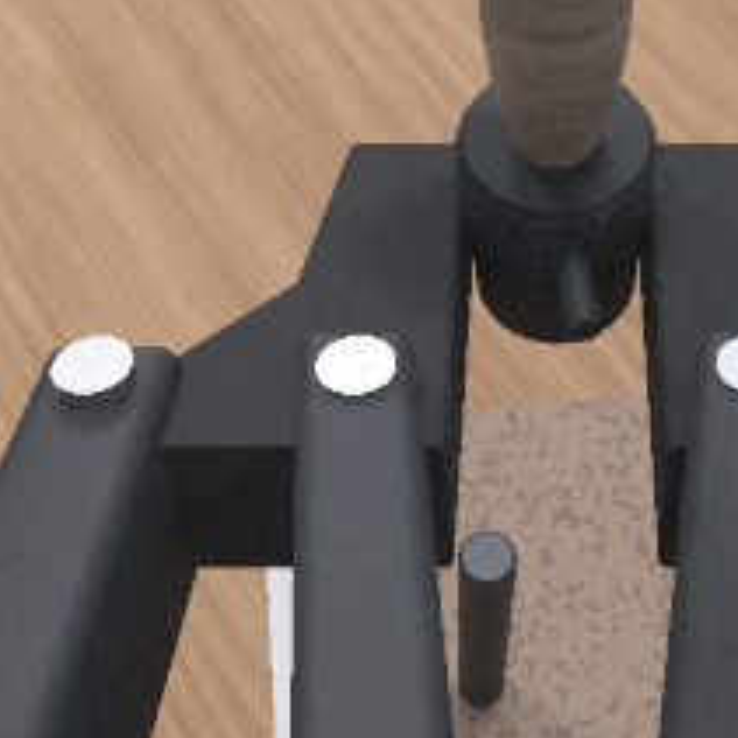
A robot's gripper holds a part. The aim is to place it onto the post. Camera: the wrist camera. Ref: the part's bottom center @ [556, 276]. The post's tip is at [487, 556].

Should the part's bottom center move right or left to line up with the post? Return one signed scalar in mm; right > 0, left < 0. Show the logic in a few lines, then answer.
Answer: Bottom at [556, 276], post at [487, 556]
Gap along the axis ≈ 60.9 mm
Pushed straight on, it lands at [524, 561]
Its miss has a component of 36.7 px right
Scale that way ≈ 8.82 px/mm
Offset = 36.7 / 8.82 = 4.2 mm
So: -4.2
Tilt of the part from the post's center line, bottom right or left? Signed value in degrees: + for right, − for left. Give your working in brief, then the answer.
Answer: Bottom at [556, 276]
20 mm back along its center line: [556, 112]
If it were straight, that would be at [574, 113]
The difference has a component of 18.4 px left
At about 15.4 px/mm, that's 18.4 / 15.4 = 1.2 mm
Its upper end leans asin(1.2 / 20) = 3° that way, so its bottom points right
So: 3
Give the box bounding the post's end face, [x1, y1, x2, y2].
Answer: [462, 533, 512, 580]
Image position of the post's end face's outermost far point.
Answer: [489, 533]
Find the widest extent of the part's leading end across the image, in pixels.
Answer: 159 px
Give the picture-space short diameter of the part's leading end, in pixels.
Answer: 134 px
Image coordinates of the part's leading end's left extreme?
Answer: [477, 272]
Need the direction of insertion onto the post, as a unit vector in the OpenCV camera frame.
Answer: [-0.06, 0.52, 0.85]
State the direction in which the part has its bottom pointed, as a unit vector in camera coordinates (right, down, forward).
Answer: [0.00, 0.53, 0.85]
